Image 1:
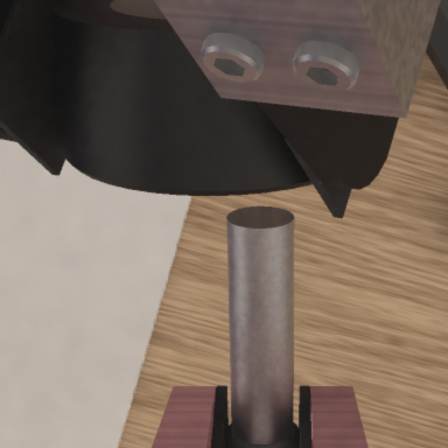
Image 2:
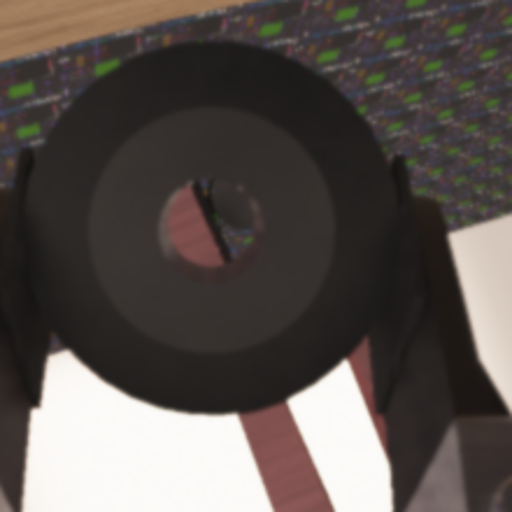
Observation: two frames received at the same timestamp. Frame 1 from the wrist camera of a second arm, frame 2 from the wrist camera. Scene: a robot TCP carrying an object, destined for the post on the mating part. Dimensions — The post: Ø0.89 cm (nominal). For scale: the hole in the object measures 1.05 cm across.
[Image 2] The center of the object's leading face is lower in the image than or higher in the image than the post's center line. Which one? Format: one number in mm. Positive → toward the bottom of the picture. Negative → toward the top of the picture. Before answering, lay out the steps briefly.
Leading end at x=211, y=222, post at x=246, y=196
Gap along the axis ≈ 9.3 mm
Pushed straight on, it lands at x=211, y=219
Its miss has a component of 23.1 px toward the bottom of the picture
Scale that way ≈ 7.65 px/mm
Offset = 23.1 / 7.65 = 3.0 mm
=> 3.0

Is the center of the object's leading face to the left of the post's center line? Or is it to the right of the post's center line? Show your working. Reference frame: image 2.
Leading end at x=211, y=222, post at x=246, y=196
Gap along the axis ≈ 9.3 mm
Pushed straight on, it lands at x=211, y=219
Its miss has a component of 34.5 px to the left
Scale that way ≈ 7.66 px/mm
Offset = 34.5 / 7.66 = 4.5 mm
=> left
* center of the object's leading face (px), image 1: x=217, y=150
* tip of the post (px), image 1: x=260, y=217
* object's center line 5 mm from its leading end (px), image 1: x=216, y=111
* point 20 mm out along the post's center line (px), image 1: x=258, y=64
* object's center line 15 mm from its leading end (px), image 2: x=211, y=229
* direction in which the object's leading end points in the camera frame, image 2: [-0.03, -0.14, 0.99]
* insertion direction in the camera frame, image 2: [-0.03, -0.14, 0.99]
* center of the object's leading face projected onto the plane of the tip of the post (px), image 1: x=219, y=219

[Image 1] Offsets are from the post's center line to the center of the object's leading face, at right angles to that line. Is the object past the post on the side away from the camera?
No

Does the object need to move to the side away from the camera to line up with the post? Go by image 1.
Yes
